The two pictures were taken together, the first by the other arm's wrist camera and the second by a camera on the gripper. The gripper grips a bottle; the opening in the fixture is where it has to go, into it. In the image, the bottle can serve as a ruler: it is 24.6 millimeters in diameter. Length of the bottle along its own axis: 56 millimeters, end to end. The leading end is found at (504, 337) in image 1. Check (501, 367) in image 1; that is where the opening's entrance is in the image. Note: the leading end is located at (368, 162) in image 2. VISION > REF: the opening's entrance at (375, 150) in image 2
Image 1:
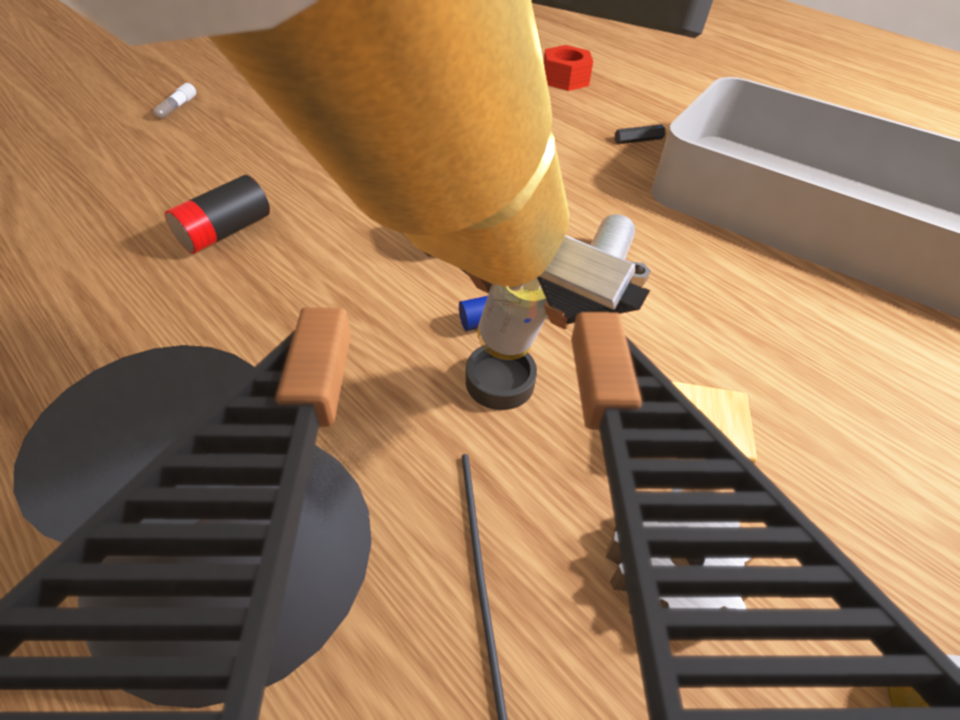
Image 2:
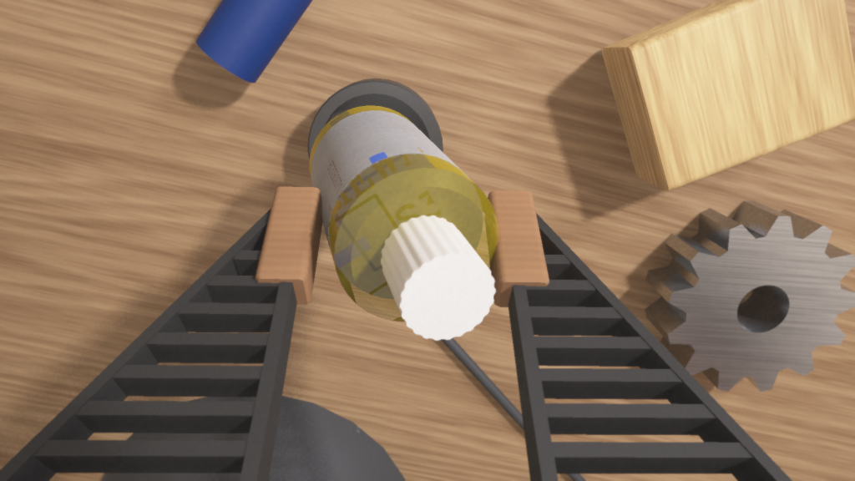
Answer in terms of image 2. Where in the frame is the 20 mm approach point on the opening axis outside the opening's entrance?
(370, 166)

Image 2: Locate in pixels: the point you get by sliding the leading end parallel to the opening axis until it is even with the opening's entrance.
(373, 147)

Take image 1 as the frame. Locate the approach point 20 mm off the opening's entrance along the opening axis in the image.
(504, 337)

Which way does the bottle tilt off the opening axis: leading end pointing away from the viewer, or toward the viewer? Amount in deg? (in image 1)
away, 12.4 degrees

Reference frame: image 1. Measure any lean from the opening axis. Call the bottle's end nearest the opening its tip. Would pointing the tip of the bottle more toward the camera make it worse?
No

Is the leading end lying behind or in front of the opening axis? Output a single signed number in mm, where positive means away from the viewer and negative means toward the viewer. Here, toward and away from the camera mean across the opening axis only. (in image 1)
0.9

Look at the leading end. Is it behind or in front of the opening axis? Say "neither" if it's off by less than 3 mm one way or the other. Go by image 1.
neither

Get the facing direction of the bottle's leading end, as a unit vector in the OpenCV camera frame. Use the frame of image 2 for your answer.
[-0.26, -0.41, 0.87]

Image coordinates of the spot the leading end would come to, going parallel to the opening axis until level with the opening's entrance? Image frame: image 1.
(501, 366)

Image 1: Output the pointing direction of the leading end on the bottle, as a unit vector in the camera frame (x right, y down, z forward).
[-0.17, 0.46, 0.87]

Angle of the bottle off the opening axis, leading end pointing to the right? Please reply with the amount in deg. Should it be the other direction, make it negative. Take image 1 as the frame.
-9.0

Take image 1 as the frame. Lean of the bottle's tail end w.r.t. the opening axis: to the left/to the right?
right

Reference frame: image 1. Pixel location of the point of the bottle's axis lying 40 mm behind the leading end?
(526, 284)
